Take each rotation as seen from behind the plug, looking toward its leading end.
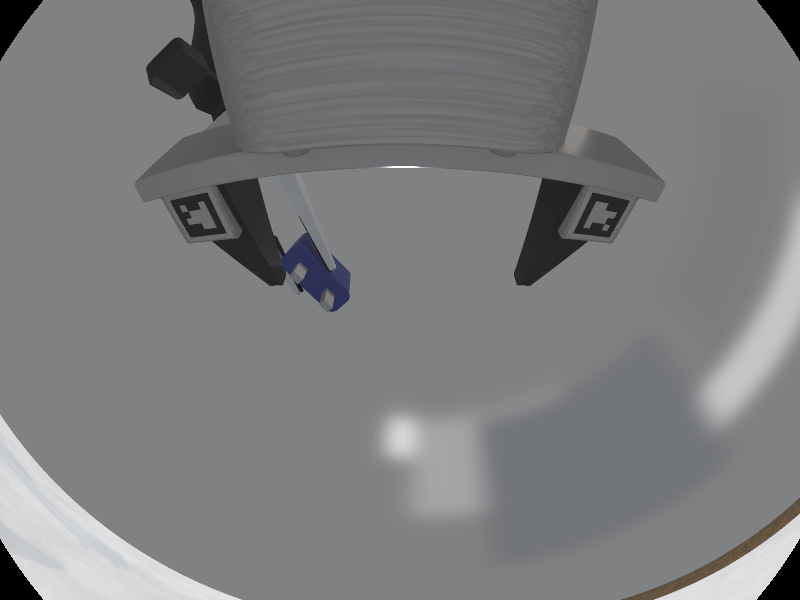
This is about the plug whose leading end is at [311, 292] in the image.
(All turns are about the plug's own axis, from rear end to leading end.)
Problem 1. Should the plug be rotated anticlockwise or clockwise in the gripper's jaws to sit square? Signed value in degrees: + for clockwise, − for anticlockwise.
-8
